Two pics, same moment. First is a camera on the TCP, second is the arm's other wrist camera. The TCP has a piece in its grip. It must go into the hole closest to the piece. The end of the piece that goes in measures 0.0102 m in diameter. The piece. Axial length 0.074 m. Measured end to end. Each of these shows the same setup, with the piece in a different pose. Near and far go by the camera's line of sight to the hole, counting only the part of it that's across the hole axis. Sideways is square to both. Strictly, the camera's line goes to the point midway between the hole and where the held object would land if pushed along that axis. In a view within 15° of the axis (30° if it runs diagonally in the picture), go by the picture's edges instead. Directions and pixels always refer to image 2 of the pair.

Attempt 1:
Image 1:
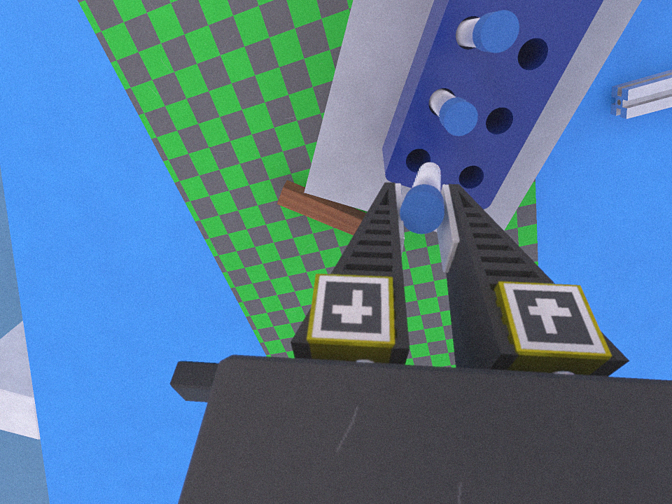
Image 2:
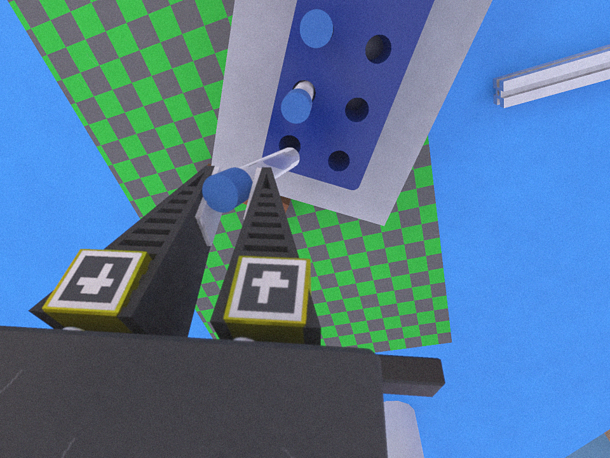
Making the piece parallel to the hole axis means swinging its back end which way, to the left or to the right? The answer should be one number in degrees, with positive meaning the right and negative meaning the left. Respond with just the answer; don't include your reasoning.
13
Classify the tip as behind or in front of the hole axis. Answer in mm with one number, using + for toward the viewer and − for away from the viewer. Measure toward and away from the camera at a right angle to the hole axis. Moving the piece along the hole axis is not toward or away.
1.2
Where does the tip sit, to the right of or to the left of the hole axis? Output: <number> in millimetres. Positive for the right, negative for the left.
2.6
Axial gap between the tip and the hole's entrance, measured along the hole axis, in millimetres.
20.0 mm

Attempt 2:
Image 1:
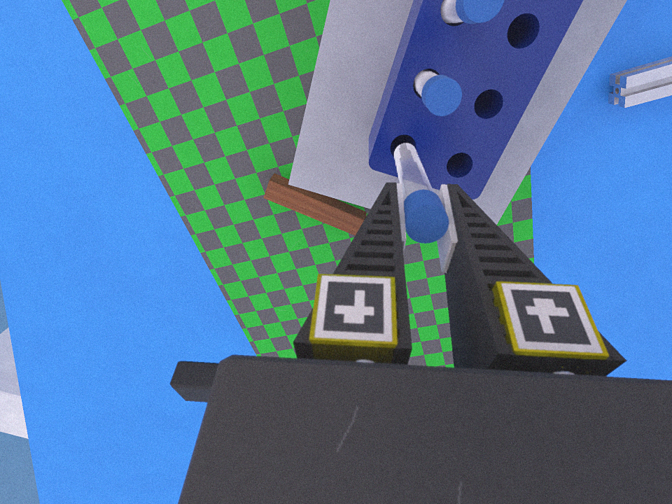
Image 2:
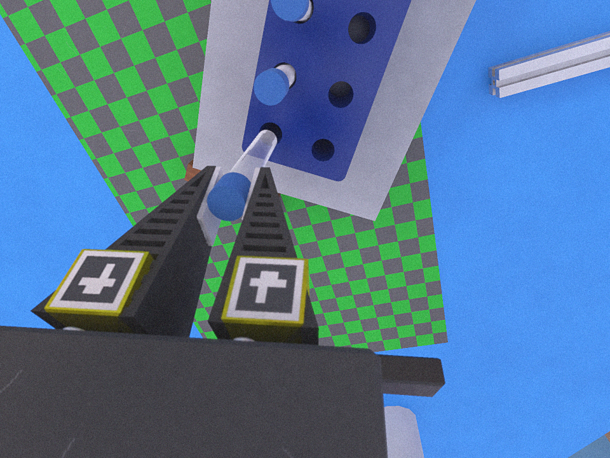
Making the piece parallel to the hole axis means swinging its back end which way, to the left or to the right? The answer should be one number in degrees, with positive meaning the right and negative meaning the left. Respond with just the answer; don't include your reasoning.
0
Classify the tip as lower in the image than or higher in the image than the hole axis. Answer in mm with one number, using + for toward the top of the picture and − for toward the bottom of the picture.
0.0
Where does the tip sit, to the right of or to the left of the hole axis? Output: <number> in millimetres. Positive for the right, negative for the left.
0.0
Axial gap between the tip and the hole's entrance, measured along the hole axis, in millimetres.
10.5 mm

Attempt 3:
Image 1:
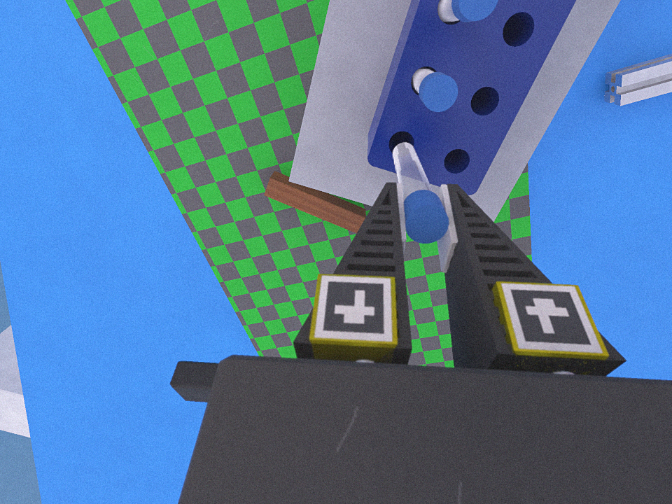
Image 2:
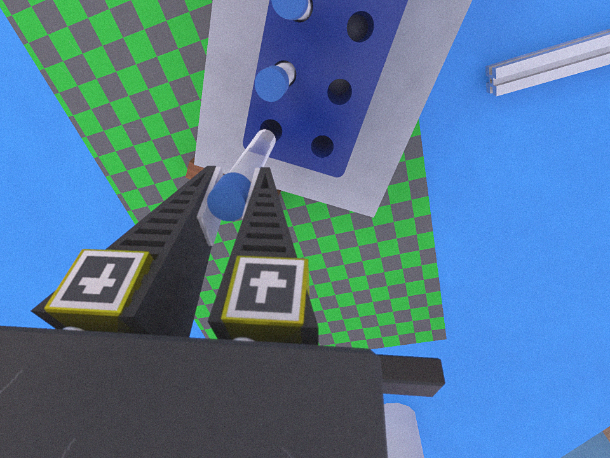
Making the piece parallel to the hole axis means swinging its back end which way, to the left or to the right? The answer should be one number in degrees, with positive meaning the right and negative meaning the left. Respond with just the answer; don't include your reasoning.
-1
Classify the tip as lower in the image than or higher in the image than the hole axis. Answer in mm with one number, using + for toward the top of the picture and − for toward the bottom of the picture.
-0.4
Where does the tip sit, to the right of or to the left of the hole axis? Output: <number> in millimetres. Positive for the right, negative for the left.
-0.1
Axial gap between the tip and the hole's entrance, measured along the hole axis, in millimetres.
15.0 mm

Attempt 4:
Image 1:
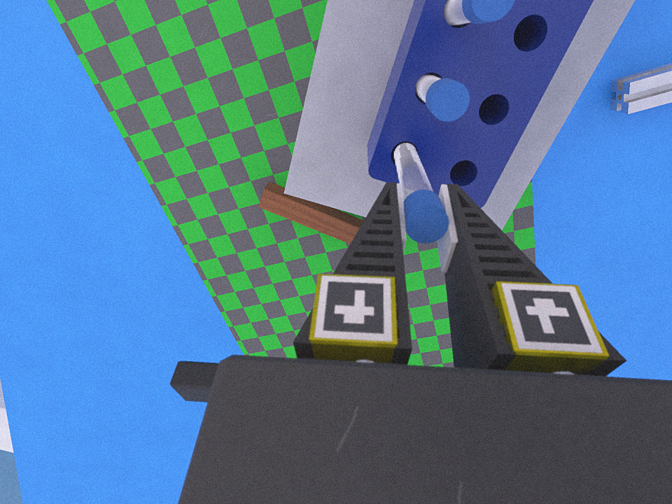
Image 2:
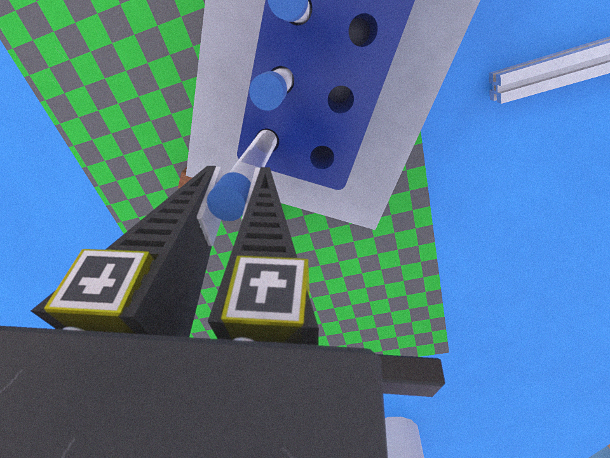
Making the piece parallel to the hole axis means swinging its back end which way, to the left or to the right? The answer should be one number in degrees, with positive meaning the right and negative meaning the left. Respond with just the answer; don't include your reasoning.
1
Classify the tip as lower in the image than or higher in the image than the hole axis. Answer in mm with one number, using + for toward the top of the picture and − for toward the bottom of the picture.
0.8
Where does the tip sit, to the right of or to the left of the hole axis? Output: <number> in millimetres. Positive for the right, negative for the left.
0.1
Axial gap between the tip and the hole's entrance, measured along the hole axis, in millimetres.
0.4 mm

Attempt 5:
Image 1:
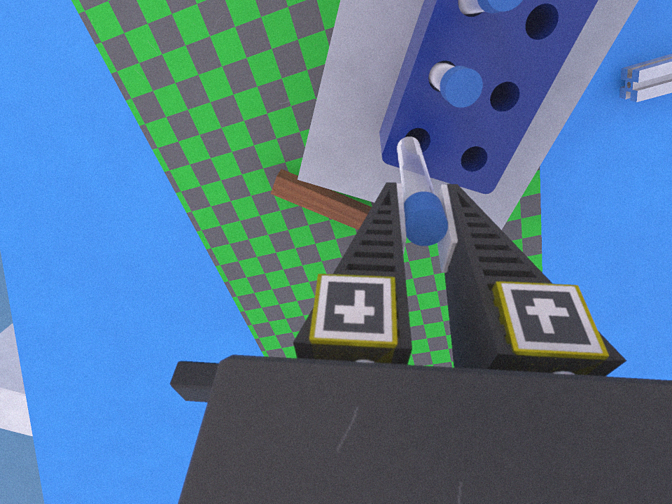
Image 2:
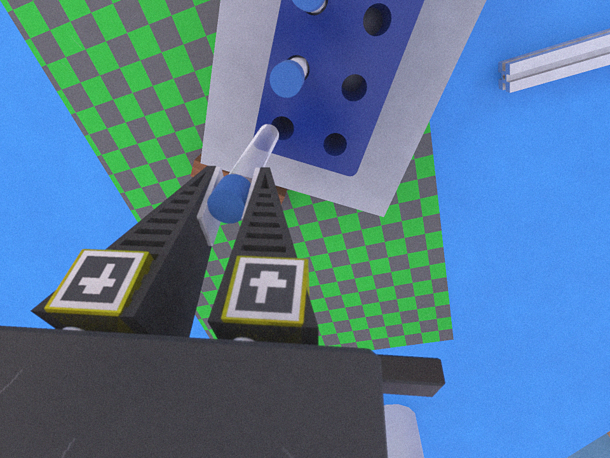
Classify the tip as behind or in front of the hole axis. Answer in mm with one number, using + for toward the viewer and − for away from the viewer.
-2.9
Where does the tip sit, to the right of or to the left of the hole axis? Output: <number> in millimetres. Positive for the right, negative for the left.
-4.3
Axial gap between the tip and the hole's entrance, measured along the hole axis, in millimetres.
10.7 mm

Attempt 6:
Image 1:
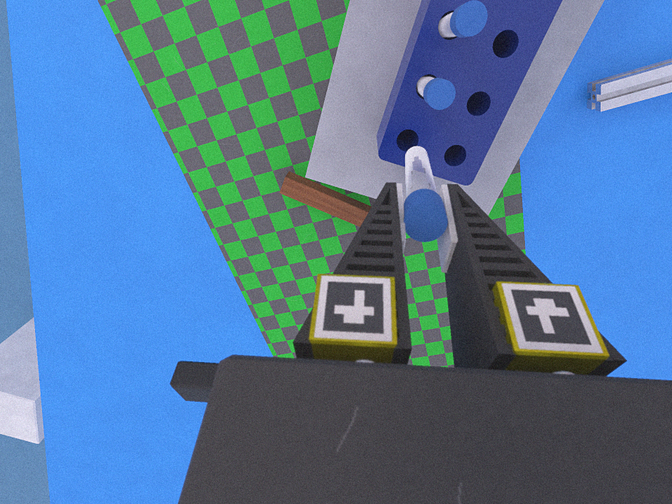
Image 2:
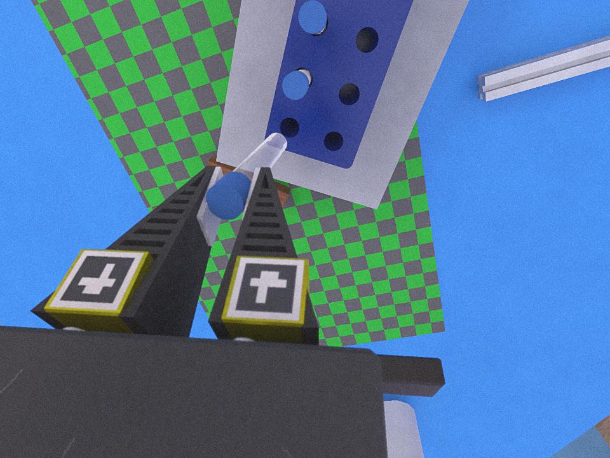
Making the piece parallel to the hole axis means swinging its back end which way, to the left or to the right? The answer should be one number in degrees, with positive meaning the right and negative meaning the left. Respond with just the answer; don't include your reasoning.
4
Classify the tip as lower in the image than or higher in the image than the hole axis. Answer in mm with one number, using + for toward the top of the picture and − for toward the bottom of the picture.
2.3
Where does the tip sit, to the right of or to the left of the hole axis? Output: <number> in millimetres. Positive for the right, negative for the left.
-0.6
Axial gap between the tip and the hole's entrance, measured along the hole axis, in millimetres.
46.5 mm
